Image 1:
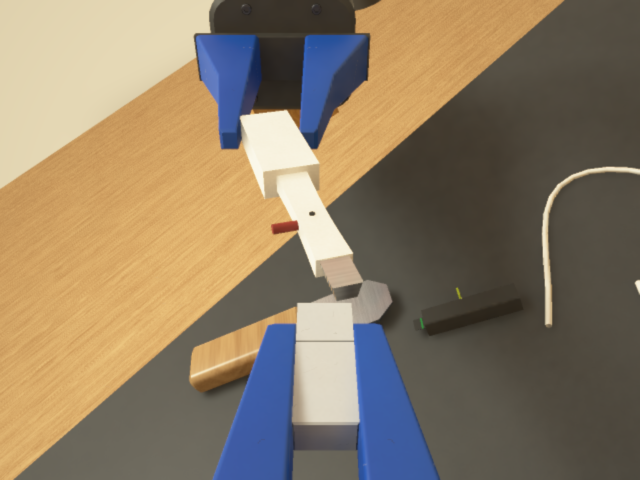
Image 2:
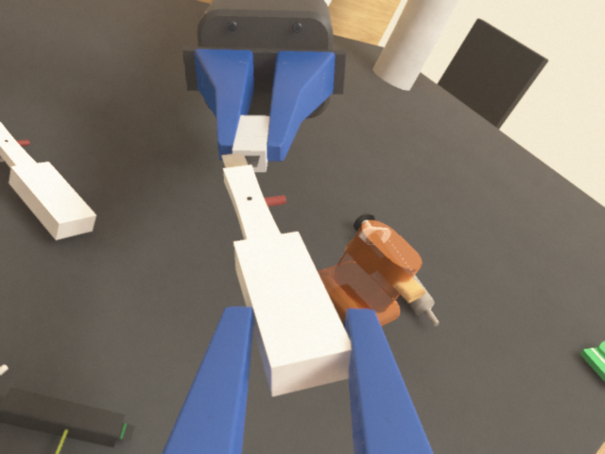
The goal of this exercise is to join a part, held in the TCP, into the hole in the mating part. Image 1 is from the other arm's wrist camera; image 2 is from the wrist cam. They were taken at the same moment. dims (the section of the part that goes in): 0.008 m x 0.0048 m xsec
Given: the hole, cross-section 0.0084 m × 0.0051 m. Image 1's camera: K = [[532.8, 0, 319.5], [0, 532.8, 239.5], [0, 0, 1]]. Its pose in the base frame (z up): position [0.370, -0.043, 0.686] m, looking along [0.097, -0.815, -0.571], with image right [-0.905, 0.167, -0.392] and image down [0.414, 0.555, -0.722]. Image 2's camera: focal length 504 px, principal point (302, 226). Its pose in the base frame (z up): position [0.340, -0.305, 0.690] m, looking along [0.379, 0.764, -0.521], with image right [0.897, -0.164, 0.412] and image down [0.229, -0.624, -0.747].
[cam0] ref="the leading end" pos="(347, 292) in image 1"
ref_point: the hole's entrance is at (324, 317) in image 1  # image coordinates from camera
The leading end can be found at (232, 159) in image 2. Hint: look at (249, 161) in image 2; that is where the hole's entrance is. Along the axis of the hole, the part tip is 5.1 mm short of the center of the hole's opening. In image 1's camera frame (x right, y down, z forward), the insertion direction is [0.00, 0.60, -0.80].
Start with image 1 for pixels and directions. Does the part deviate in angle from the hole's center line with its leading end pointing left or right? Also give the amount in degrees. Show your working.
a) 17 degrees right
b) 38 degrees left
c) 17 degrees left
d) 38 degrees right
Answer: Leading end at (347, 292)
50 mm back along its center line: (296, 189)
If it were straight, that would be at (341, 185)
The difference has a component of 44.9 px left
At about 3.15 px/mm, that's 44.9 / 3.15 = 14.3 mm
Its rear end leans asin(14.3 / 50) = 17° that way, so its leading end points right
Answer: a
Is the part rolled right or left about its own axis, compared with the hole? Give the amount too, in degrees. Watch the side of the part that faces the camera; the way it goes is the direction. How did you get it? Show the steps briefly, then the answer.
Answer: Across its leading end, its midline runs from (332, 295) to (362, 289)
Matched to the hole, that would run from (332, 295) to (362, 289)
So it's rolled about 0°
Answer: 0 degrees
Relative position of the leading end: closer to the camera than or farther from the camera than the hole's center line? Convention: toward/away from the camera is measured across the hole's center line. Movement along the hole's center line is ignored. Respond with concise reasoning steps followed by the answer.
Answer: Image 1: leading end at (347, 292), hole at (324, 317)
Image 2: leading end at (232, 159), hole at (249, 161)
Let g be the gap along the axis, d the offset away from image 1's camera, and s the offset to the right in image 1
s ≈ 5.8 mm
In image 1 it looks 6.0 mm out along the axis: 0.71 g - 0.7 d + 0.02 s = 6.0
In image 2 it looks 0.5 mm out along the axis: 0.49 g + 0.86 d + 0.13 s = 0.5
Solving: g = 5.1 mm, d = -3.2 mm
Answer: closer
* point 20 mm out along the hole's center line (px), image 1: (323, 264)
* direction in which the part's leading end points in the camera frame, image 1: [0.29, 0.57, -0.77]
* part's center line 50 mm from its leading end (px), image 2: (262, 239)
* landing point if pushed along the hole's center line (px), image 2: (234, 153)
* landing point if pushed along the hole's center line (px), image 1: (348, 306)
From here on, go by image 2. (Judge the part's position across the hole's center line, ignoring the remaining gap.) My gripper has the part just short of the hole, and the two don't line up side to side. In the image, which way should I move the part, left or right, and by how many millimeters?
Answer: Right, 6.3 mm
